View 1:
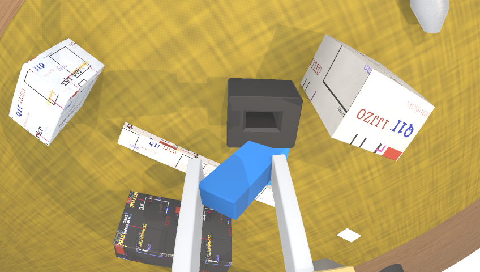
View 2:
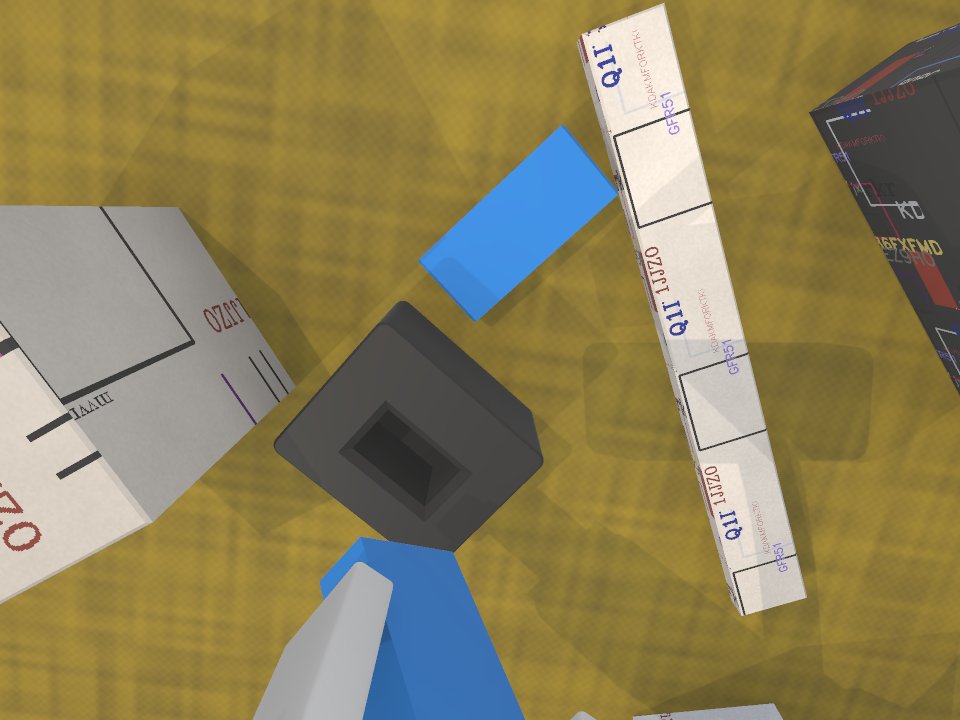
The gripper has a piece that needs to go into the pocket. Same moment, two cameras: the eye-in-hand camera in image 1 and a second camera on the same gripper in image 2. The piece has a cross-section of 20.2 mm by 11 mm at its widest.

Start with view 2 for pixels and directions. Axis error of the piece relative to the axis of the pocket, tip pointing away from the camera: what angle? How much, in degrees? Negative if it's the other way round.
-19
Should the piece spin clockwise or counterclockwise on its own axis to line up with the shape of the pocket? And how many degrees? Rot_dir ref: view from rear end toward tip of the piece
Clockwise, 4°
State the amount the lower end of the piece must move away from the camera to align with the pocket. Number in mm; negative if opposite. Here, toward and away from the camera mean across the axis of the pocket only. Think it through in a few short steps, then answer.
View 2: tip at (388, 562), pocket at (405, 462)
View 1: tip at (265, 153), pocket at (262, 121)
Let g be the gap along the axis, d the offset away from view 2's camera, and s the offset to the right in view 2
s ≈ 2.0 mm
In view 2 it looks 16.3 mm out along the axis: 0.43 g + 0.9 d - 0.02 s = 16.3
In view 1 it looks 17.4 mm out along the axis: 0.53 g - 0.83 d + 0.16 s = 17.4
Solving: g = 34.7 mm, d = 1.6 mm
Answer: -1.6
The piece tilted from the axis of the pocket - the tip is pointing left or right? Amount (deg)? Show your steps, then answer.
Tip at (388, 562)
20 mm back along its center line: (428, 681)
If it were straight, that would be at (365, 650)
The difference has a component of 71.8 px right
At about 7.25 px/mm, that's 71.8 / 7.25 = 9.9 mm
Its rear end leans asin(9.9 / 20) = 30° that way, so its tip points left
Answer: Left, 30°
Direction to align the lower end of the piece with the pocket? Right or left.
Left
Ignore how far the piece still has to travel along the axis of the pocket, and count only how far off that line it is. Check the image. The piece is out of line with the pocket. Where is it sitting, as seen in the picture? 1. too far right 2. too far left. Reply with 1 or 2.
1
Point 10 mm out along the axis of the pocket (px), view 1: (264, 129)
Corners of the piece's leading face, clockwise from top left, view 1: (250, 141), (281, 151), (280, 166), (250, 155)
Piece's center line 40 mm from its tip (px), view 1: (222, 196)
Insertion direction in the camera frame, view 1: [-0.04, -0.56, 0.83]
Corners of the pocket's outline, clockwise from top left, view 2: (386, 412), (460, 474), (424, 511), (350, 451)
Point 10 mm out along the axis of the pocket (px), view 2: (399, 483)
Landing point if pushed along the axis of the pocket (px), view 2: (412, 471)
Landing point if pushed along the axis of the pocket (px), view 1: (258, 120)
